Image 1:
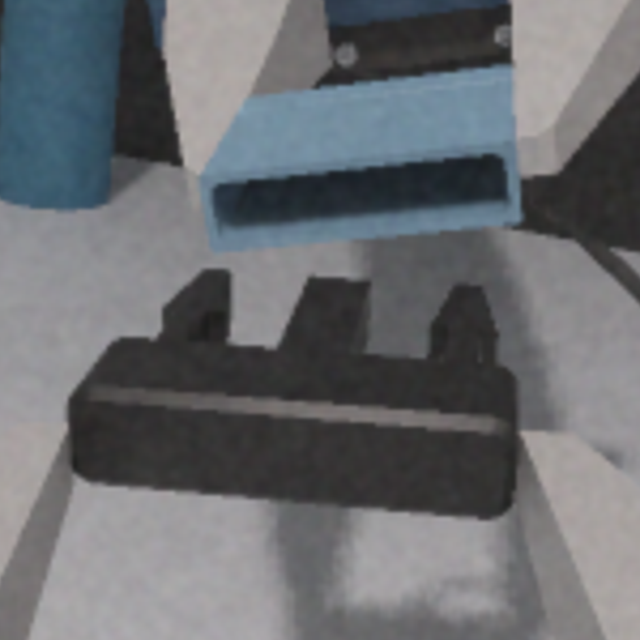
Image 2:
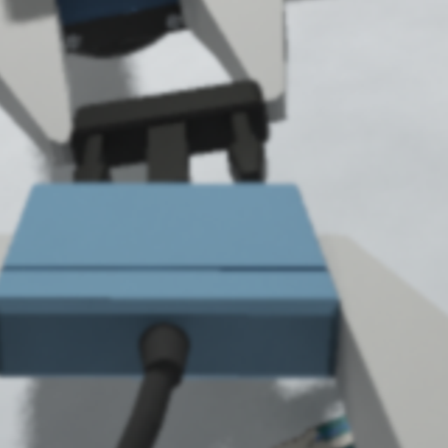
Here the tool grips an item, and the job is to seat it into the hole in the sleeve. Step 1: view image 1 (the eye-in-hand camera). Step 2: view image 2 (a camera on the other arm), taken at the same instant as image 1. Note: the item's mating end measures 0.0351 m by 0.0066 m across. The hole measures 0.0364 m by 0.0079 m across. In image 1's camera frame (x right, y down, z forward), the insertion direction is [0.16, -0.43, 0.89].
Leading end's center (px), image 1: [339, 304]
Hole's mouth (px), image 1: [357, 199]
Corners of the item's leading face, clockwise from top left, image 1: [201, 267], [484, 285], [480, 342], [201, 322]
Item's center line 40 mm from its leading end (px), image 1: [285, 455]
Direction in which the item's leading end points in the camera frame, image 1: [0.17, -0.35, 0.92]
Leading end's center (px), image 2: [169, 201]
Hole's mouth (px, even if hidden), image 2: [164, 216]
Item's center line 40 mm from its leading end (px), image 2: [168, 112]
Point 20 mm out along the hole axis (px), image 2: [164, 169]
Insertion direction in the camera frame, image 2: [-0.02, 0.37, -0.93]
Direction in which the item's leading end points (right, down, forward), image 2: [-0.02, 0.46, -0.89]
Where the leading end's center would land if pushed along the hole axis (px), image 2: [170, 249]
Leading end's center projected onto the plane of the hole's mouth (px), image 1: [355, 241]
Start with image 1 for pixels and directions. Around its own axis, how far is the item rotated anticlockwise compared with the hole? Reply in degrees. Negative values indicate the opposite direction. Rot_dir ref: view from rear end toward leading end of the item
-9
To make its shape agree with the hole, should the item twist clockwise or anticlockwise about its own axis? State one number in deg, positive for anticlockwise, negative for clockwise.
+9
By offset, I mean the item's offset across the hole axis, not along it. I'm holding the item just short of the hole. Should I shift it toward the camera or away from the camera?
I should shift it toward the camera.
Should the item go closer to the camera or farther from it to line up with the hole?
Closer
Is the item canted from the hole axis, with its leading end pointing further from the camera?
Yes
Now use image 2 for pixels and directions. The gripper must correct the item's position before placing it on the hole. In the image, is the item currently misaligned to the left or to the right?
To the right
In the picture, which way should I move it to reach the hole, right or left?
left
